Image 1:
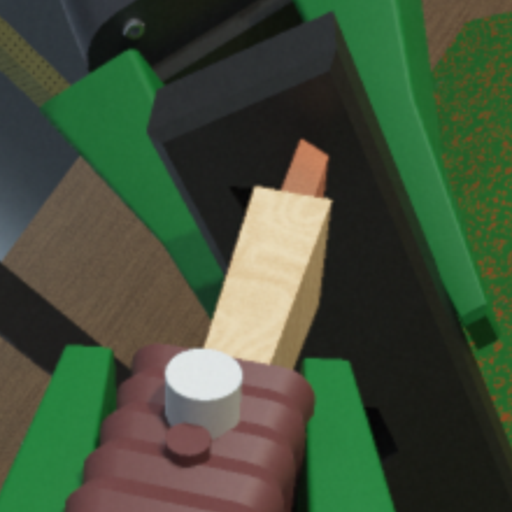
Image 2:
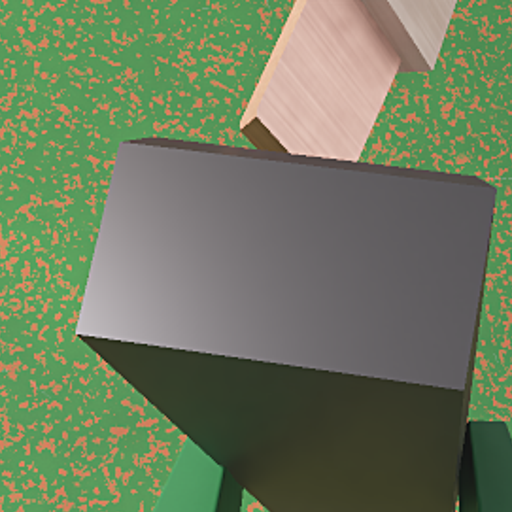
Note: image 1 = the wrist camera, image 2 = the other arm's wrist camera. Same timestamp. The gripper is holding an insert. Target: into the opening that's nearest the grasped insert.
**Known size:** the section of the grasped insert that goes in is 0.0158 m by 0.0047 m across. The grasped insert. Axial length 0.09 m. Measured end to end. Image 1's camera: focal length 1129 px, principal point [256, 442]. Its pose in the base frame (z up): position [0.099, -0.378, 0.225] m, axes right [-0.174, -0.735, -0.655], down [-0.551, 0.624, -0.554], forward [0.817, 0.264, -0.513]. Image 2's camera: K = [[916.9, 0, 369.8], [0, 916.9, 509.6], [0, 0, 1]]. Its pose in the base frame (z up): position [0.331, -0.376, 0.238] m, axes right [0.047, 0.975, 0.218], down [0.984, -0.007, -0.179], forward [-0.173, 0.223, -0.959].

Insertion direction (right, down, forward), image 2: [-0.17, 0.97, -0.15]
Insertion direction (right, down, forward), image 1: [0.03, -0.63, 0.78]
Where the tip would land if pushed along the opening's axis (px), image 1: [311, 164]
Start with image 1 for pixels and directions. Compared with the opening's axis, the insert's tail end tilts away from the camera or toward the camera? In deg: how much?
Away, 5.3°
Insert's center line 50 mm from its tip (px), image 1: [242, 374]
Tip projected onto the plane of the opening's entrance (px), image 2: [272, 218]
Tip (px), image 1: [311, 181]
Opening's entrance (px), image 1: [267, 223]
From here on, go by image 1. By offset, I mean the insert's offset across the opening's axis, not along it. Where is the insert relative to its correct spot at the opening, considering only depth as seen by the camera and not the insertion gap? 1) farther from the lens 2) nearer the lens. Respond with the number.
2
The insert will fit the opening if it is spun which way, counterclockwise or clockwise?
counterclockwise
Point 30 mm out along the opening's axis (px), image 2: [422, 29]
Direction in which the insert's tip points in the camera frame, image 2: [-0.38, 0.92, -0.13]
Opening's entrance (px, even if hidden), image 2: [379, 261]
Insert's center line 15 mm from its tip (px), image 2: [336, 45]
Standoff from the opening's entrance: 0.67 cm
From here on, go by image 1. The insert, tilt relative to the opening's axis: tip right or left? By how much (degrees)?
Right, 11.3°
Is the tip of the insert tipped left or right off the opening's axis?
Right
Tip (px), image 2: [283, 161]
